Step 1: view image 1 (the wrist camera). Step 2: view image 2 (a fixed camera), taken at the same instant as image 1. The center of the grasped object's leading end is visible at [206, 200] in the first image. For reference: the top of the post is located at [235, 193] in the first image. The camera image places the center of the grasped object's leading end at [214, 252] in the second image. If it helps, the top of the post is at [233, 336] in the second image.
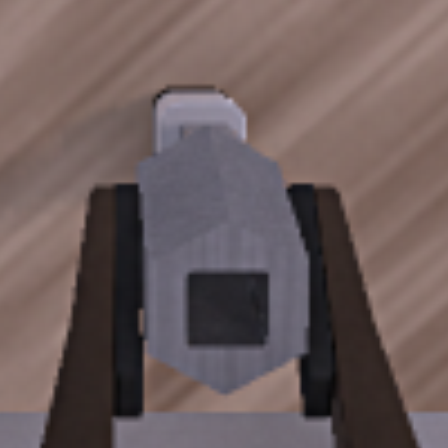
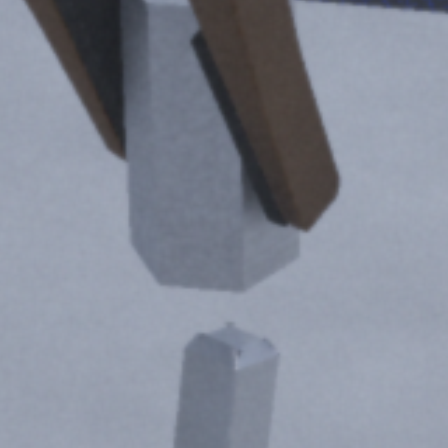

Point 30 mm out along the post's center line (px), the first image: [257, 227]
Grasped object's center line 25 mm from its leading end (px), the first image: [224, 292]
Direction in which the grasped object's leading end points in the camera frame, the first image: [-0.01, -0.32, 0.95]
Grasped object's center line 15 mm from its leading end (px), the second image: [210, 109]
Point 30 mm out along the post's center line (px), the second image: [269, 26]
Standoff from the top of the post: 7.2 mm
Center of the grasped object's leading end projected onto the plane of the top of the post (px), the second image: [206, 325]
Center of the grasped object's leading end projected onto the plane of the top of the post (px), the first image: [203, 193]
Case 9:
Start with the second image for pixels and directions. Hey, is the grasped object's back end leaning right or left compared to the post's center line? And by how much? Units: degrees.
Left, 7°
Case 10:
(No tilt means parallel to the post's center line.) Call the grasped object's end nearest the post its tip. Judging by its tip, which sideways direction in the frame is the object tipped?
Right
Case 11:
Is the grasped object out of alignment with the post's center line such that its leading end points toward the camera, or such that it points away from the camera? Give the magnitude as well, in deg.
Away, 10°
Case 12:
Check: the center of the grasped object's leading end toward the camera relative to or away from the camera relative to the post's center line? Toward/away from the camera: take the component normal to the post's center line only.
Away
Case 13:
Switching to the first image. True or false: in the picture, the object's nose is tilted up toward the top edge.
True
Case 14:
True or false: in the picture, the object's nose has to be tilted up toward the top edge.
False
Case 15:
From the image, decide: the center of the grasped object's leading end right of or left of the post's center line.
Left
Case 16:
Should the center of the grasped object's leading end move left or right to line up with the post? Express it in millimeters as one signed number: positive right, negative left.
3.1
